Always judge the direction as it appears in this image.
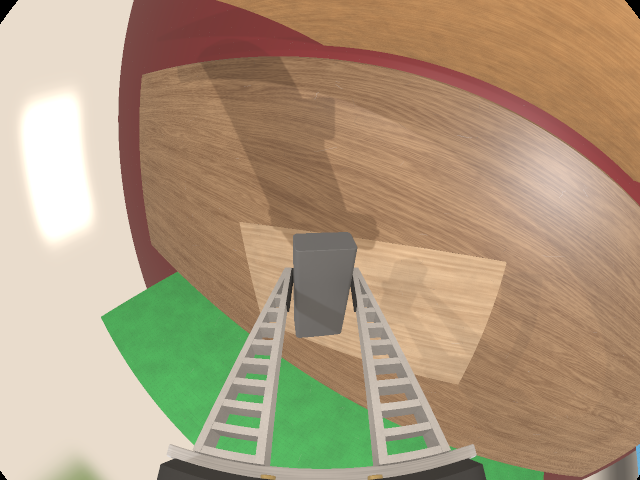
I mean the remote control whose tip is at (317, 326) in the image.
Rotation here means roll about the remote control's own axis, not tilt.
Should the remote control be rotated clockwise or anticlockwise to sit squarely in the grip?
Clockwise
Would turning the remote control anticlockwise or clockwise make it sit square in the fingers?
Clockwise
